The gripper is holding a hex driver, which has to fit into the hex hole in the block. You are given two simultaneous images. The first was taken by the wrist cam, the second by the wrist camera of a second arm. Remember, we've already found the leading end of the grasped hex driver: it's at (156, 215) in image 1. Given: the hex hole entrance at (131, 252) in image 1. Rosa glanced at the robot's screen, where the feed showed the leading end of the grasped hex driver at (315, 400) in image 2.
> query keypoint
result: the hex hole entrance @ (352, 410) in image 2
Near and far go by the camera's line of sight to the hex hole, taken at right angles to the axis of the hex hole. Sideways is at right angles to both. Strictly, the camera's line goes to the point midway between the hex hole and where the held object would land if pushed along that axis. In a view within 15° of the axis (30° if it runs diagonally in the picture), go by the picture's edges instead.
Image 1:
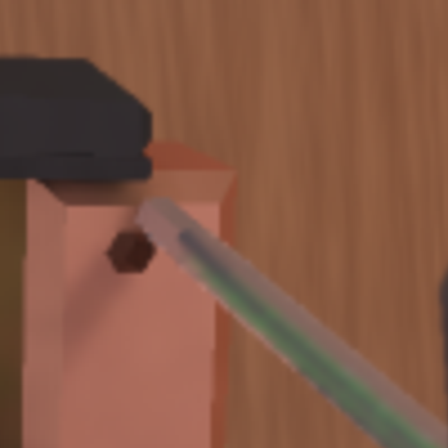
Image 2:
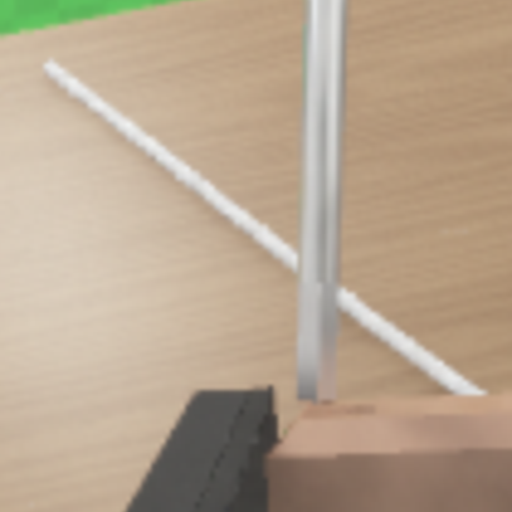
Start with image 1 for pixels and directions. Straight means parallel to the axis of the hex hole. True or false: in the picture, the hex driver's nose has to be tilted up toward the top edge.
False
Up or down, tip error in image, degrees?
Up 4°
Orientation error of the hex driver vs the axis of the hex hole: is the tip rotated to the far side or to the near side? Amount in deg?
0°
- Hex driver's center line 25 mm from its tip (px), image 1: (261, 306)
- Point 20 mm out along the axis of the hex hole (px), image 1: (223, 310)
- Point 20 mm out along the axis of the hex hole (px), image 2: (344, 169)
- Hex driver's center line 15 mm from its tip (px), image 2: (320, 222)
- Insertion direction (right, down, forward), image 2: [0.04, 0.99, -0.11]
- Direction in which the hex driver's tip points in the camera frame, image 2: [-0.02, 1.00, -0.06]
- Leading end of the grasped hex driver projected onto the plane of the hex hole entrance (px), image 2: (315, 408)
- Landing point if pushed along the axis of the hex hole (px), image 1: (153, 214)
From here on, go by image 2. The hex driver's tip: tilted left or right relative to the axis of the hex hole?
Left
